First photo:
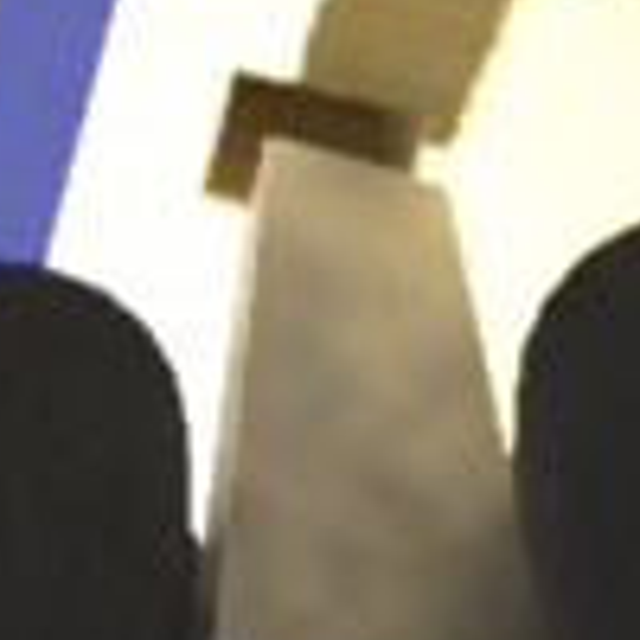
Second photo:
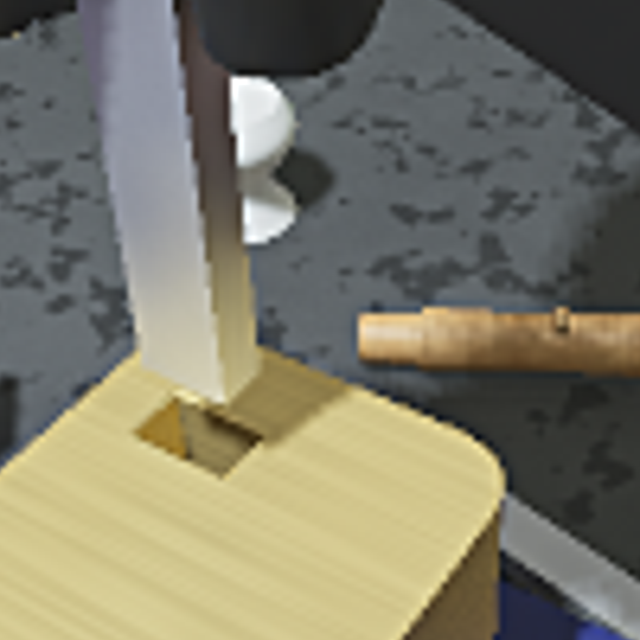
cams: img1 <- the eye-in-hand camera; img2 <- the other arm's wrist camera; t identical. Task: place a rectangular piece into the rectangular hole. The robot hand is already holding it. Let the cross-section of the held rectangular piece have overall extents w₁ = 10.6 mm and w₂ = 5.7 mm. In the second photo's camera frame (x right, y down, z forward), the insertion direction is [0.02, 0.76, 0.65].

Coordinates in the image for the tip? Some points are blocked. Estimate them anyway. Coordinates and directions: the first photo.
[345, 209]
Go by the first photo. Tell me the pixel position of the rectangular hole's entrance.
[315, 155]
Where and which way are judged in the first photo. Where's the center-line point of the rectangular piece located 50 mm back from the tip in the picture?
[362, 635]
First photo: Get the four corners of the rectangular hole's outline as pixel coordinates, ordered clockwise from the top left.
[235, 70], [426, 119], [396, 240], [203, 192]
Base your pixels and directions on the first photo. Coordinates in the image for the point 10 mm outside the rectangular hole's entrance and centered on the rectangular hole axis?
[315, 200]
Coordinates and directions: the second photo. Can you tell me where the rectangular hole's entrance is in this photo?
[198, 432]
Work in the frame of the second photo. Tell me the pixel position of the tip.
[201, 373]
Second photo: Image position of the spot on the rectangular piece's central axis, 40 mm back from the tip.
[150, 13]
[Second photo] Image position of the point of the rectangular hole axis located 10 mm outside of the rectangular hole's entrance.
[188, 362]
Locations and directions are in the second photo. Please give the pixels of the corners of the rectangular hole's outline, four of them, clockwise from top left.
[132, 431], [175, 391], [264, 432], [223, 475]
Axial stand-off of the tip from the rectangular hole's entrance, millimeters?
9.6 mm
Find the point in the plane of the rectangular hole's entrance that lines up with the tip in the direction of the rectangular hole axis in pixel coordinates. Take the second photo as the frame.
[210, 439]
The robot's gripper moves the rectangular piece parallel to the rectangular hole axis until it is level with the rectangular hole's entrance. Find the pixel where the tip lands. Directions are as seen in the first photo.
[343, 166]
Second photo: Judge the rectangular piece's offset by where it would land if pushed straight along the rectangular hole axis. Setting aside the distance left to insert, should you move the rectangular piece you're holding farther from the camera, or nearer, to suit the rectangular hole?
Farther
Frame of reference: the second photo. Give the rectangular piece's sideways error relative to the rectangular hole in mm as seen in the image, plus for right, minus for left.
+1.2 mm
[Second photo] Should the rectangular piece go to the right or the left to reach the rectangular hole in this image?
The left
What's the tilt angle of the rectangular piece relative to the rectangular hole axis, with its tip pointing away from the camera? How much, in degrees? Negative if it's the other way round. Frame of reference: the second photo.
0
